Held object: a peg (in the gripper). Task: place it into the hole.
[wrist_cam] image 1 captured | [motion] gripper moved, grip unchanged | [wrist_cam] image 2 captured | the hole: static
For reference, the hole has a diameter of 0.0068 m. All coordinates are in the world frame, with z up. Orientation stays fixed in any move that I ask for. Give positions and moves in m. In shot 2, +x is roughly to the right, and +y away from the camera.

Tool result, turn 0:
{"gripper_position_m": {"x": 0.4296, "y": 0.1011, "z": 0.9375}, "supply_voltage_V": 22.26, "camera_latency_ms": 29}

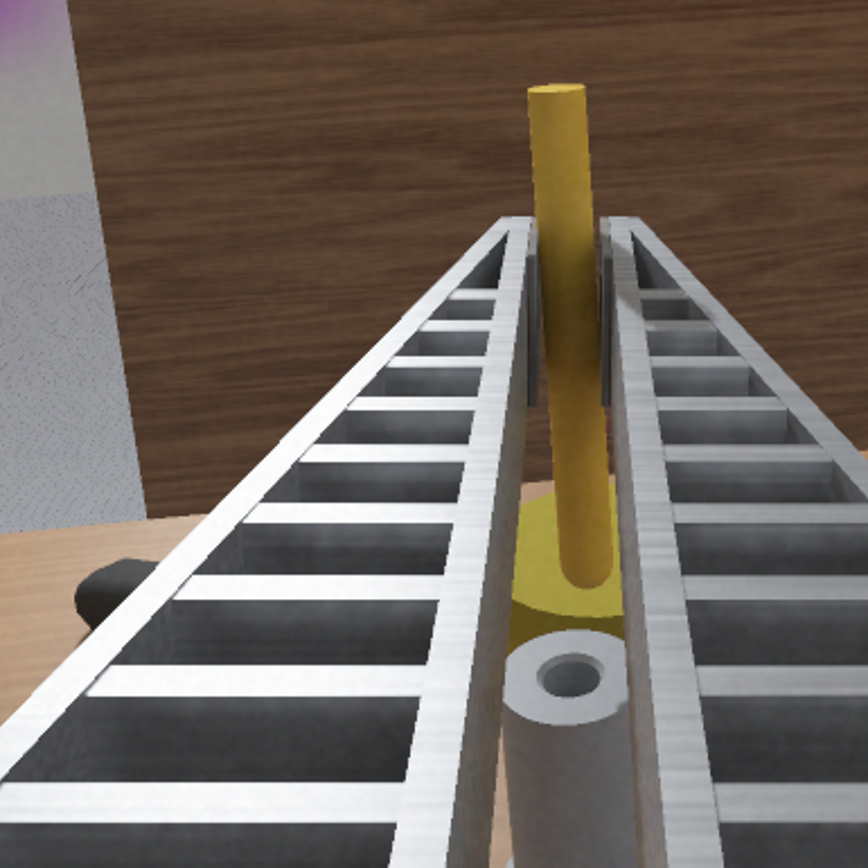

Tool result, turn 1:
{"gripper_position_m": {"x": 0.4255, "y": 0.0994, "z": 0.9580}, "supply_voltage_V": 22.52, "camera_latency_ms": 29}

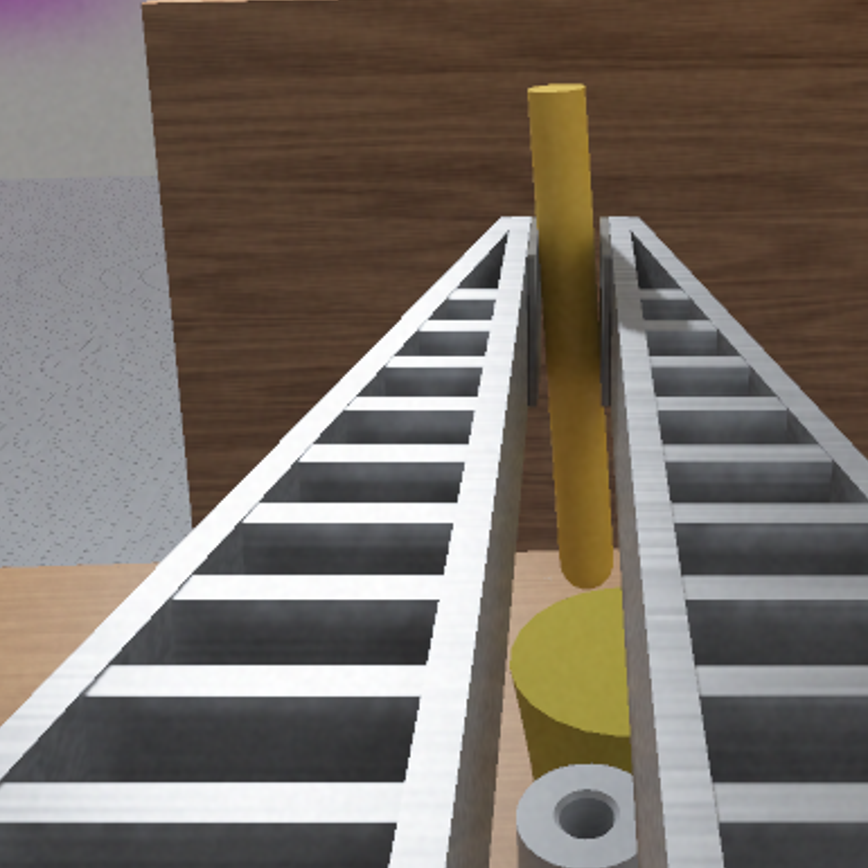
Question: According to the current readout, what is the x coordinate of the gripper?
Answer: 0.4255
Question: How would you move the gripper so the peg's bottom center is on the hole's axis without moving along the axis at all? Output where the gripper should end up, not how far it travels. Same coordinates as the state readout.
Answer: {"x": 0.4244, "y": 0.0956, "z": 0.9580}
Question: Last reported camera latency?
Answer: 29 ms
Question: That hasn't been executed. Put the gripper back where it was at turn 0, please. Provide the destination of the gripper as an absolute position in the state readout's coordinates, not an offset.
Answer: {"x": 0.4296, "y": 0.1011, "z": 0.9375}
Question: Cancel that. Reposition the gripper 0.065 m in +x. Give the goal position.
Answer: {"x": 0.4905, "y": 0.0994, "z": 0.9580}
